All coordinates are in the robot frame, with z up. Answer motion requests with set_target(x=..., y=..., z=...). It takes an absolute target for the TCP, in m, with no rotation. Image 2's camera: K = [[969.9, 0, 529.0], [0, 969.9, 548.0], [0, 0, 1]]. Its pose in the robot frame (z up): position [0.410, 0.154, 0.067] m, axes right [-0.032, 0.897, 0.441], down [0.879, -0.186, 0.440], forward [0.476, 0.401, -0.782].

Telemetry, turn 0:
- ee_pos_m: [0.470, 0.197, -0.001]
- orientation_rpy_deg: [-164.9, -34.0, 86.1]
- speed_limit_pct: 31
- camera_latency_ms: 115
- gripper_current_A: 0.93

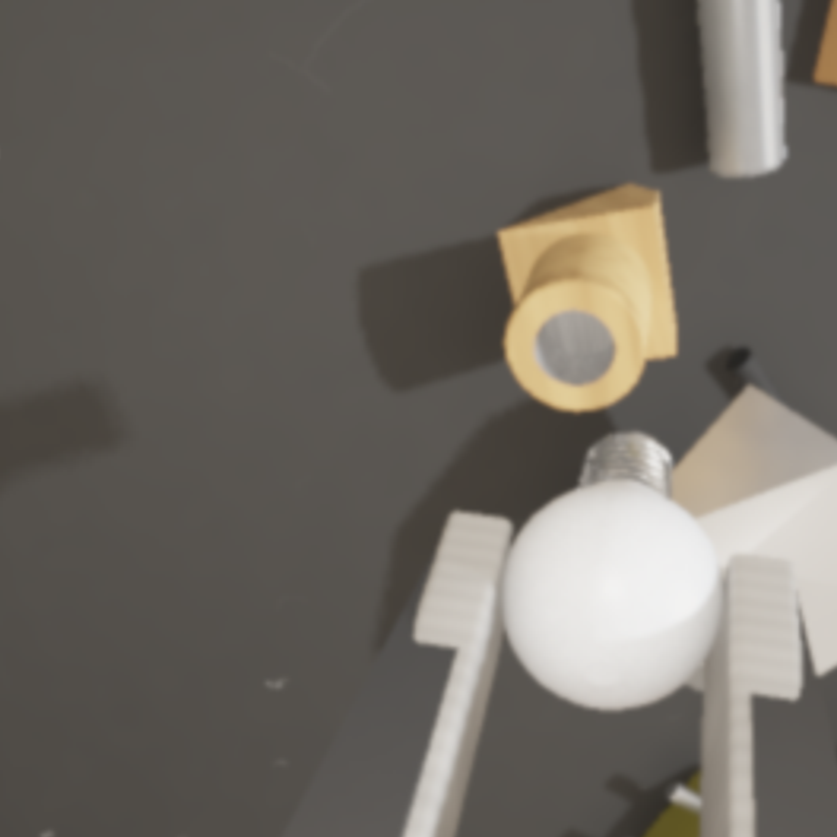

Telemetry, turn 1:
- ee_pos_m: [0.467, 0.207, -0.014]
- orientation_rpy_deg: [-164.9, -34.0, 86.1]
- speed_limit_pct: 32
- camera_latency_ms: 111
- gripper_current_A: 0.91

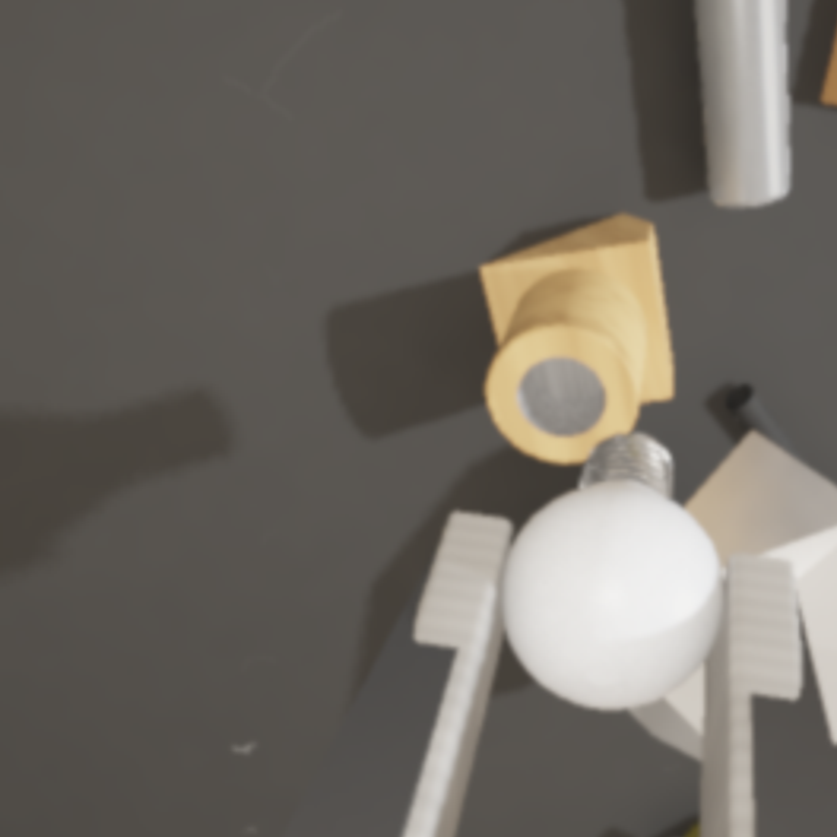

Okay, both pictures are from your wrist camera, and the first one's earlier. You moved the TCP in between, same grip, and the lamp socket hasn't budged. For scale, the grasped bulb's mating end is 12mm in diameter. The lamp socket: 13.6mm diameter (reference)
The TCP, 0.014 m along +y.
set_target(x=0.467, y=0.221, z=-0.014)

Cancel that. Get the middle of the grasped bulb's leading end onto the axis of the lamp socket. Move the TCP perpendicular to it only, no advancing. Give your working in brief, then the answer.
Now at [0.467, 0.207, -0.014]
Move by [0.000, -0.009, -0.006]
x: 0.467 + 0.000 = 0.467
y: 0.207 - 0.009 = 0.198
z: -0.014 - 0.006 = -0.020
Final answer: set_target(x=0.467, y=0.198, z=-0.020)

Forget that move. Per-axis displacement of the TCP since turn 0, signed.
[-0.003, 0.010, -0.013]

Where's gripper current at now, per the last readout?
0.91 A
